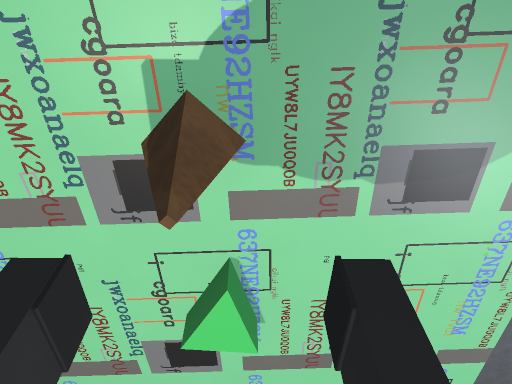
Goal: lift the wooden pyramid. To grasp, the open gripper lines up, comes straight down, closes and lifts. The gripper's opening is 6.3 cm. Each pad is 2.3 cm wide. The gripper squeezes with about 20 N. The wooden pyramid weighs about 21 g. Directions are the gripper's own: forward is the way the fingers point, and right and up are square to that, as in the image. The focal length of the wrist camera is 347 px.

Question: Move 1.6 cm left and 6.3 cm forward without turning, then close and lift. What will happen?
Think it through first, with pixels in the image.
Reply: Open fingertips: (104, 166) and (259, 168)
Their height above the table: 3.5 cm
Way in: clear.
The fingers overlap it by 3.0 cm from their tips.
Width at the pads: 2.7 cm
Once gripped, the pads press on it about 20° from head-on.
Weight: about 21 g
Center of mass: (188, 159), 0.2 cm horizontally from the middle of where it's gripped
The pads can hold that.
Answer: It's held firmly, and lifts cleanly.

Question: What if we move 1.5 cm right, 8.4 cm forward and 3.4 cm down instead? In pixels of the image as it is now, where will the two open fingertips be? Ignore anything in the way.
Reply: (194, 206) and (316, 207)

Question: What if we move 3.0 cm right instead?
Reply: (199, 286) and (440, 287)

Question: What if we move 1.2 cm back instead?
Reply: (61, 330) and (338, 330)

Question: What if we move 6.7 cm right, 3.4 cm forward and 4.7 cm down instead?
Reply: (306, 301) and (455, 301)
